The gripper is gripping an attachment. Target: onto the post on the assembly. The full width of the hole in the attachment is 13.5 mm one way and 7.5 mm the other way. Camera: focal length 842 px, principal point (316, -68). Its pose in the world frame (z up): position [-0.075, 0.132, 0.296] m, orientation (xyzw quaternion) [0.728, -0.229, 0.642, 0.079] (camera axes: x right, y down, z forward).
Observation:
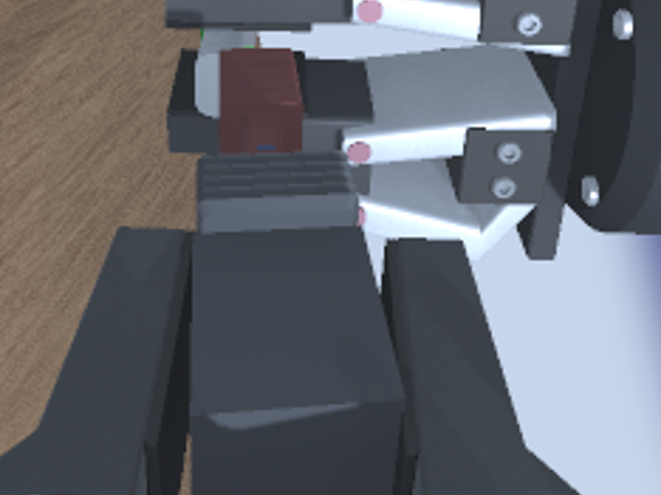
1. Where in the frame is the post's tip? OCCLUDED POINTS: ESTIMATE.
(214, 85)
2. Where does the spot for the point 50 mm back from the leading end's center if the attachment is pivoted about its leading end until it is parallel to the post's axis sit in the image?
(226, 316)
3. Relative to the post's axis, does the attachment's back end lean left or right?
Right
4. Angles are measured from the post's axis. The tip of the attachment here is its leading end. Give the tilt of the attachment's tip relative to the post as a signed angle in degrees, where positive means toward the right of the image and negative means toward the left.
-7°
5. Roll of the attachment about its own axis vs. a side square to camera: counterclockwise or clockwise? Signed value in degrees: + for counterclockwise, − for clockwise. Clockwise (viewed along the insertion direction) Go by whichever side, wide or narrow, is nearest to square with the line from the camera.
-6
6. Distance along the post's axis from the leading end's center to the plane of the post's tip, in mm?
1.2 mm
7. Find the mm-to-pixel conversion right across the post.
5.6
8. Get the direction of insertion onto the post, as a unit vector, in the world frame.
[0.99, -0.06, -0.09]
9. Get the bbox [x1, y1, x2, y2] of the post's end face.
[194, 53, 235, 116]
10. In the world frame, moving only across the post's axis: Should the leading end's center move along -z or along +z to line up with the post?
-z
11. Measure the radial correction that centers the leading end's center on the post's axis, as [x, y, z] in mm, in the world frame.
[-0.4, 2.6, -6.8]
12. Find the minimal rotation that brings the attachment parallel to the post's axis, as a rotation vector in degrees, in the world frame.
[-1, -7, -2]
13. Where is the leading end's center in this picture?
(254, 94)
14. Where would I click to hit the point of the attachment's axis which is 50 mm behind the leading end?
(277, 316)
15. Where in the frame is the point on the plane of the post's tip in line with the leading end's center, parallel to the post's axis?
(255, 90)
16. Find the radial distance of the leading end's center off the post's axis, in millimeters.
7.3 mm
